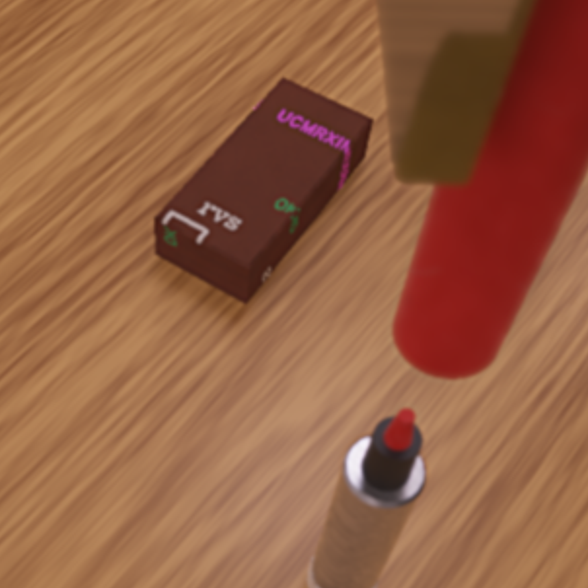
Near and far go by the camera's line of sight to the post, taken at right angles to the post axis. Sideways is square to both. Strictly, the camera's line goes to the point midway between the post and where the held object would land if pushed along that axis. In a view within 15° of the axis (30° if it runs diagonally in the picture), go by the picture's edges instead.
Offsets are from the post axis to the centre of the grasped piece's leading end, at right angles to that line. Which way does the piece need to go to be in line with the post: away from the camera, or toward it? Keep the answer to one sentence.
It needs to go away from the camera.
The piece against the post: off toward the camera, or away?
toward the camera
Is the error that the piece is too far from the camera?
No
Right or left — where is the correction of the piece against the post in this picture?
Left
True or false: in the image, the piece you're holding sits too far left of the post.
False
